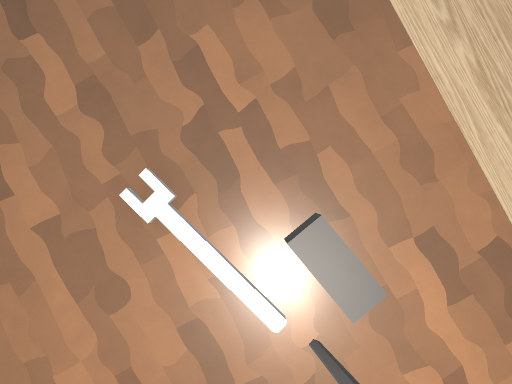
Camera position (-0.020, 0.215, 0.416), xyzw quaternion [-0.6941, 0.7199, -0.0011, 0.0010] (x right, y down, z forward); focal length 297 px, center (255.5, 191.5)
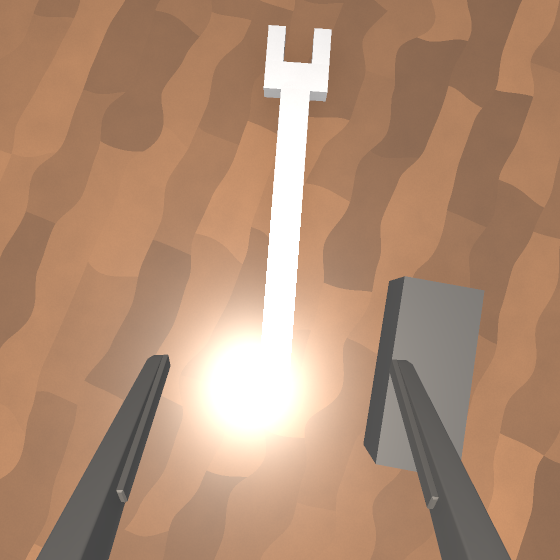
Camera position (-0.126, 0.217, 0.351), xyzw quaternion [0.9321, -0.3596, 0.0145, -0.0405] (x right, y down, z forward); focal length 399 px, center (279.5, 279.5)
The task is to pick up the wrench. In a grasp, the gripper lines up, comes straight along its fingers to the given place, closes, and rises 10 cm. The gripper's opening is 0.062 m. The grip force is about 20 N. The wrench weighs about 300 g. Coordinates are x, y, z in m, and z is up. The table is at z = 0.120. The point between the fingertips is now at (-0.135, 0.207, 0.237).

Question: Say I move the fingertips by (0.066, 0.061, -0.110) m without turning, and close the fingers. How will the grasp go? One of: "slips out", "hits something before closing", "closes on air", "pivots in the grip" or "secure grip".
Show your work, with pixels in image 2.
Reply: Open fingertips: (239, 179) and (347, 181)
Their height above the table: 0.007 m
Way in: clear.
The fingers overlap it by 0.006 m from their tips.
Width at the pads: 0.016 m
Once gripped, the pads press on it head-on.
Weight: about 300 g
Center of mass: (288, 181)
The pads can hold that.
Answer: secure grip
